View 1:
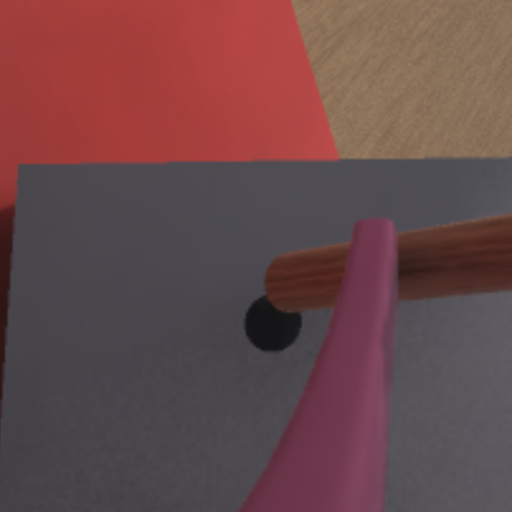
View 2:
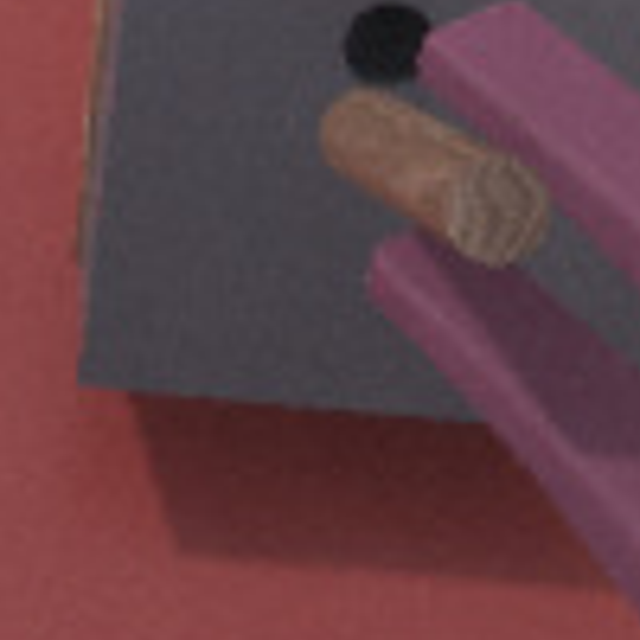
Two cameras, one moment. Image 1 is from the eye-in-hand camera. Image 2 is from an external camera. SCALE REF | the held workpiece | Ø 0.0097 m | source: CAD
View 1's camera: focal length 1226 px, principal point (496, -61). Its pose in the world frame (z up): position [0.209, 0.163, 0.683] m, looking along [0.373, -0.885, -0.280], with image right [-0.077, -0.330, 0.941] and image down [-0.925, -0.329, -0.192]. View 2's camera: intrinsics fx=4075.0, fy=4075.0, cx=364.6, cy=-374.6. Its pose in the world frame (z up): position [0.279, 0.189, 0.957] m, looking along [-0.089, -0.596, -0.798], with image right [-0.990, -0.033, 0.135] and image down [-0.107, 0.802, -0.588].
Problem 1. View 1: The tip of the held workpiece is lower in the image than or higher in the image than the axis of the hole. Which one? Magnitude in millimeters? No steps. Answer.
Higher, 4.1 mm
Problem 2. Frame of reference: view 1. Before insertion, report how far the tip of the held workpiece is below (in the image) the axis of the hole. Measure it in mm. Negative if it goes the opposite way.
-4.1
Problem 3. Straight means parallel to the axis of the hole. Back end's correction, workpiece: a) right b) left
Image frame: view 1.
b
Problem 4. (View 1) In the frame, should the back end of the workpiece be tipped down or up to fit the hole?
up
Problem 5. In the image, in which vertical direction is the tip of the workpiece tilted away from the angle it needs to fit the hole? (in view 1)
Up
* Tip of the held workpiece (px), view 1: (290, 282)
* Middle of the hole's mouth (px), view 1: (273, 322)
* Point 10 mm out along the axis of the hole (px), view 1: (280, 316)
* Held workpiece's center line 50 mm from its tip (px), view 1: (464, 258)
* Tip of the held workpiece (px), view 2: (364, 135)
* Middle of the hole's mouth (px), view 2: (389, 46)
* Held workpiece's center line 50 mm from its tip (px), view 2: (452, 184)
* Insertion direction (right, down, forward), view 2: [-0.05, -0.30, 0.95]
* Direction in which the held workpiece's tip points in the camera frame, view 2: [-0.16, 0.03, 0.99]
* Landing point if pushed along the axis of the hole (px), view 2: (353, 43)
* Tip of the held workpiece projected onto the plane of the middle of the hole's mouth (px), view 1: (272, 299)
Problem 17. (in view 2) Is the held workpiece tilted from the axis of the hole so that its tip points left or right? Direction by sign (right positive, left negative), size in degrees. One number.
-9
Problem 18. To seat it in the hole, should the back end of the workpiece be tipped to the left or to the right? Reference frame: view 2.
left
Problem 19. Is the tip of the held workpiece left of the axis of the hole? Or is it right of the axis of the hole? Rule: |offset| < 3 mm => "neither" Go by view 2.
Left
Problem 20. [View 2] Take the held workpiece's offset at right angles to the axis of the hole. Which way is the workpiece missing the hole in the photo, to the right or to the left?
It's missing it to the left.
